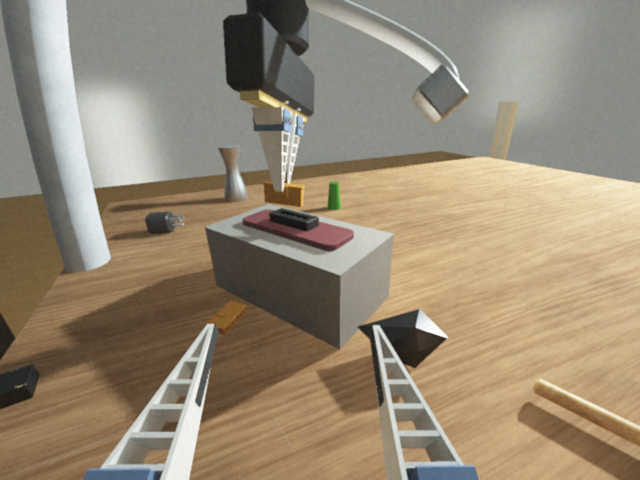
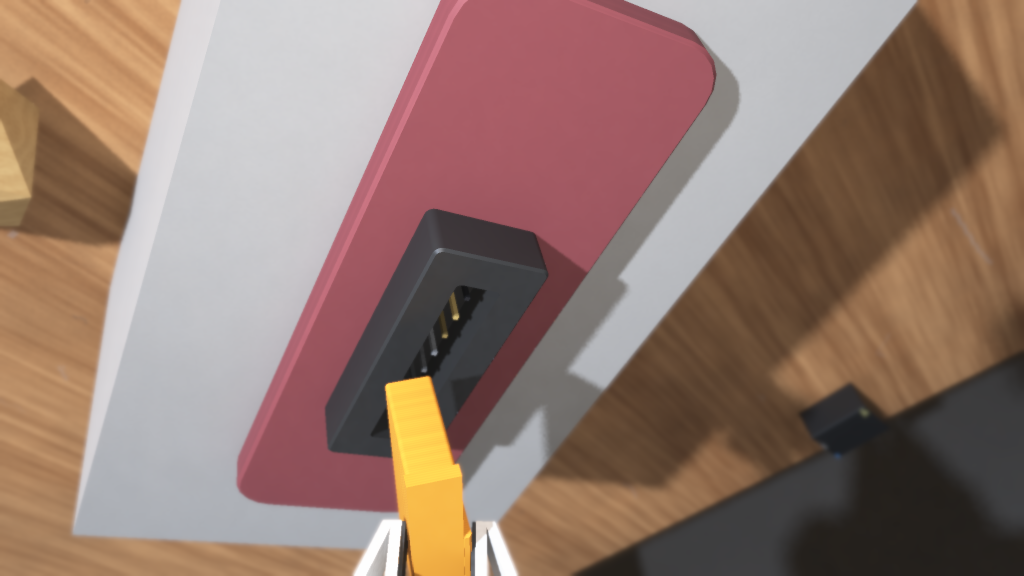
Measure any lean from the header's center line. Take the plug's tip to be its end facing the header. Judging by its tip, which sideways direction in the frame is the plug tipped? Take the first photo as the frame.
Left
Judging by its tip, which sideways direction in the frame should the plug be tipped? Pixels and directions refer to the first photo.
Right
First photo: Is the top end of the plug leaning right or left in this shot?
Right.
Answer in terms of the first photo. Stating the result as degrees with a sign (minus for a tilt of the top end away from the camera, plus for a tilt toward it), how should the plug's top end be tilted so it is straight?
-5°
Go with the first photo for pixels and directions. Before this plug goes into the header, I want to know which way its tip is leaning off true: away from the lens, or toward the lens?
Away from the lens
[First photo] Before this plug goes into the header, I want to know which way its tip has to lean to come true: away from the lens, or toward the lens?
Toward the lens
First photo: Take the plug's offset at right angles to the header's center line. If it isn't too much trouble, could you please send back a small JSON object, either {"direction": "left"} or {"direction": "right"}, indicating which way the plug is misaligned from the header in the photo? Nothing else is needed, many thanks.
{"direction": "left"}
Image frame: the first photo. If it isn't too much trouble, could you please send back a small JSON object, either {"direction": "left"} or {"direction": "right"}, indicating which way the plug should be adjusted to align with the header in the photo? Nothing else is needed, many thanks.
{"direction": "right"}
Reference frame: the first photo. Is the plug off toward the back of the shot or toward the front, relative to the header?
Toward the back
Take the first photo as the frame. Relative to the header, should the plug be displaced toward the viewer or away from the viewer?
Toward the viewer
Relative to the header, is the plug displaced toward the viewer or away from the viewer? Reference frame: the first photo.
Away from the viewer
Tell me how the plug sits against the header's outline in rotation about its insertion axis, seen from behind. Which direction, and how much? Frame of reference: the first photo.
Counterclockwise, 24 degrees
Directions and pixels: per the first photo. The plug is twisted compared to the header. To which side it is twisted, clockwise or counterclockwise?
Counterclockwise
